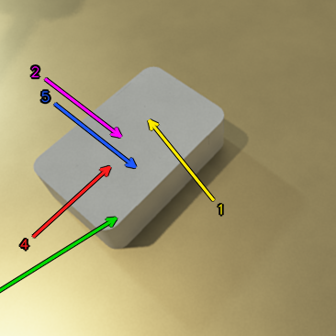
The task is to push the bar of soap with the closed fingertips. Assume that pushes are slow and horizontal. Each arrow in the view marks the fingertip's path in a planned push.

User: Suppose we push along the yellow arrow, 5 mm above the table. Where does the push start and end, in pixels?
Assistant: From (213, 199) to (149, 121)

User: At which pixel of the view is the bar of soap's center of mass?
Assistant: (136, 152)

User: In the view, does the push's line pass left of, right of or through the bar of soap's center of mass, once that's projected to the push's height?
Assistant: Right of it

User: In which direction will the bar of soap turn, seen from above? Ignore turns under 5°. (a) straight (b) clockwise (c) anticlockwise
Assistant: c
